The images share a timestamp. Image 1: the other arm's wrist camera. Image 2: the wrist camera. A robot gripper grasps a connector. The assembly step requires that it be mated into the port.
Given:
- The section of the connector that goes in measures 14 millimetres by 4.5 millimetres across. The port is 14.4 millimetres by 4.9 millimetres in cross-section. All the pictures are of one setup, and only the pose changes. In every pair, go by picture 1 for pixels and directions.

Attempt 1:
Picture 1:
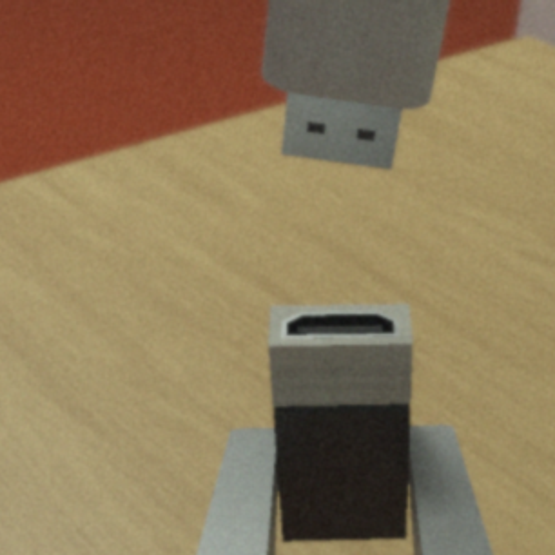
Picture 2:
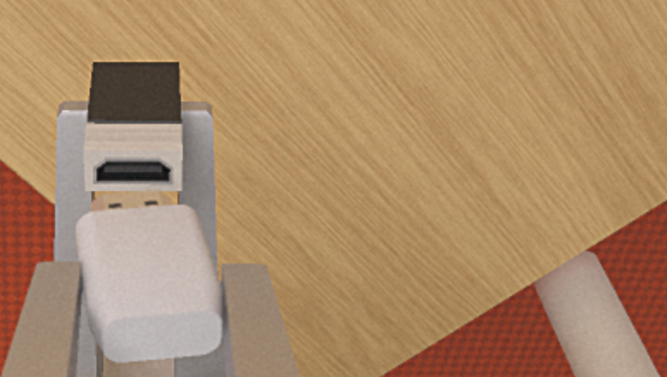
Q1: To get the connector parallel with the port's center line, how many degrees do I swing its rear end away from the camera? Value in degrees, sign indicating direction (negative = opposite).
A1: -2
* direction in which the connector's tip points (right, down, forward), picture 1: [-0.16, 0.78, 0.60]
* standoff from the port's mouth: 20.7 mm

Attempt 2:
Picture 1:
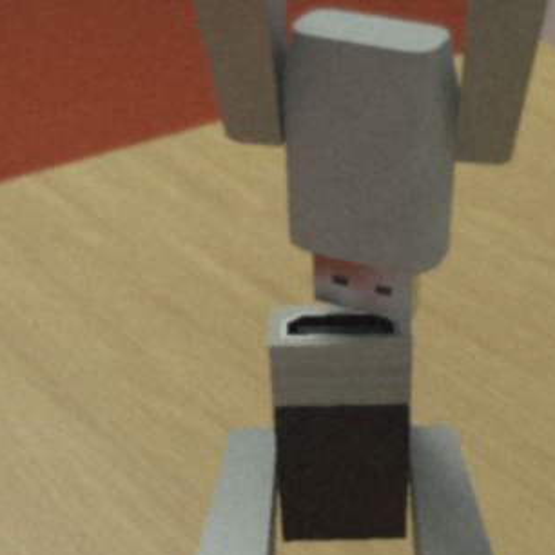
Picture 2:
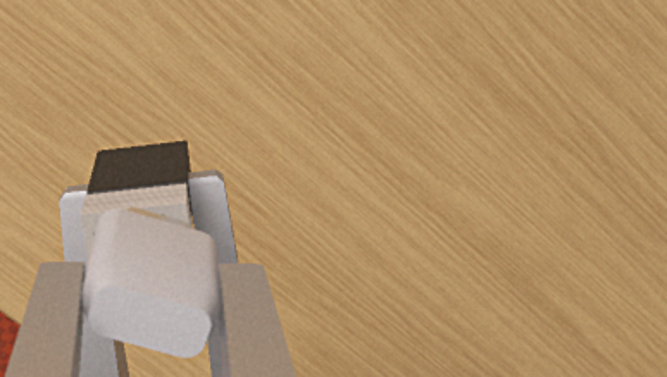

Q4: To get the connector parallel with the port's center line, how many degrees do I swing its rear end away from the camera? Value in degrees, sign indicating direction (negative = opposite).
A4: 0
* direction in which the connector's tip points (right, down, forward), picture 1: [-0.02, 0.76, 0.65]
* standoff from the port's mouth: 1.9 mm

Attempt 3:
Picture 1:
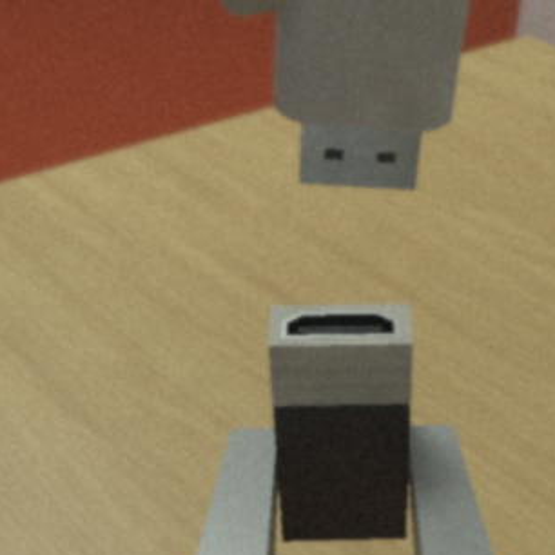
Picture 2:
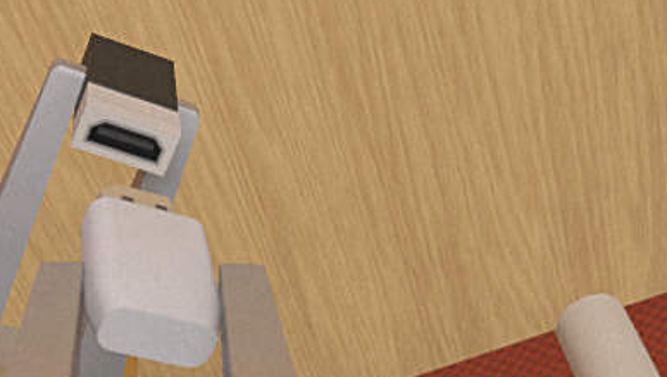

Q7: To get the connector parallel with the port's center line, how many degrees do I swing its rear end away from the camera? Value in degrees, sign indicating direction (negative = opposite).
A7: 2
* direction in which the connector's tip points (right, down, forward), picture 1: [-0.10, 0.74, 0.66]
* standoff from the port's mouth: 21.2 mm

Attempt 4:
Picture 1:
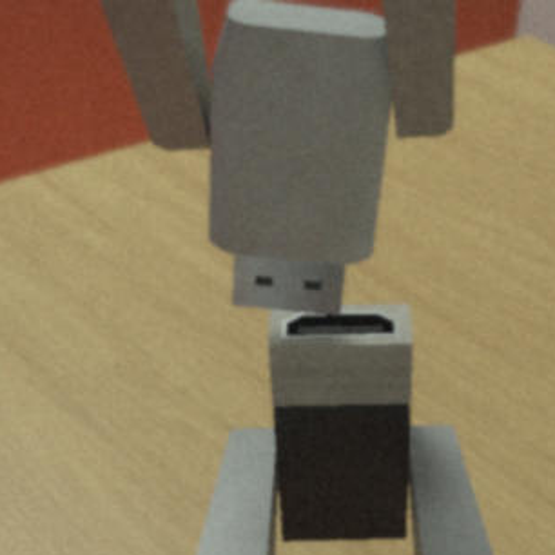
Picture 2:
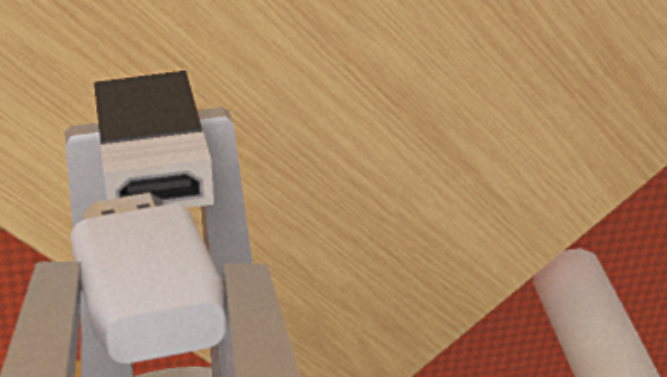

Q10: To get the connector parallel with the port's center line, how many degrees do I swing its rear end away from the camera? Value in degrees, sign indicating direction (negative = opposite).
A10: -1
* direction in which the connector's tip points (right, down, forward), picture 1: [-0.12, 0.78, 0.61]
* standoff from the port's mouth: 3.9 mm
